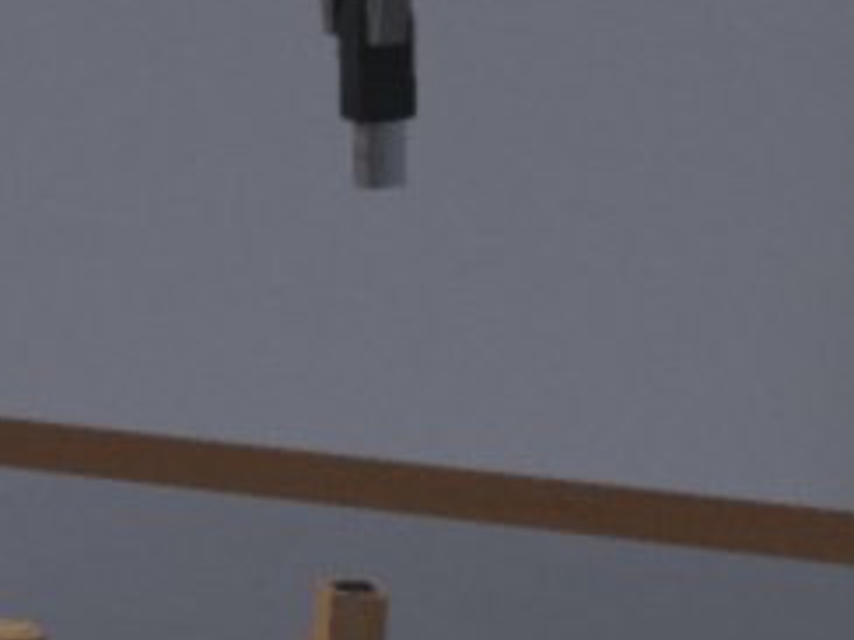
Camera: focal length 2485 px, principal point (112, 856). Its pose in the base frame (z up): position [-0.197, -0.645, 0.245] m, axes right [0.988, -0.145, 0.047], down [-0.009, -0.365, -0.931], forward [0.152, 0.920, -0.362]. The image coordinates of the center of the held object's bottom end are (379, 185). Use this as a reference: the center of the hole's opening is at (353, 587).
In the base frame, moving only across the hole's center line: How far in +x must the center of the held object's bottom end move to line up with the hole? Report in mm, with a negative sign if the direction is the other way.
2
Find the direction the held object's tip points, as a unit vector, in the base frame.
[0.12, 0.05, -0.99]
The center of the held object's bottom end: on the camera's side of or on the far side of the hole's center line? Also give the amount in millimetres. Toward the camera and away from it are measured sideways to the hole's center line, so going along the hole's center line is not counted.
Hard to tell from this view: probably between 7 mm to the camera's side and 5 mm to the far side. A closer look or another angle would help.
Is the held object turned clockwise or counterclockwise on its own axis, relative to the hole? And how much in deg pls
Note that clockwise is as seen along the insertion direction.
Hard to tell from this view: probably between 2 degrees clockwise and 36 degrees counterclockwise. I'd look again from closer, or from another side.
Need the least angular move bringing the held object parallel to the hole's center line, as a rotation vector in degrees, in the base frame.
[-3, 7, 0]
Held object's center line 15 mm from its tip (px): (377, 101)
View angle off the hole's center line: 75 degrees
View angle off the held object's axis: 80 degrees
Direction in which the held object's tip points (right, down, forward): [0.06, 0.90, 0.42]
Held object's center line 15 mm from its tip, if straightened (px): (386, 100)
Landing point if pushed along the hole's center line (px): (345, 589)
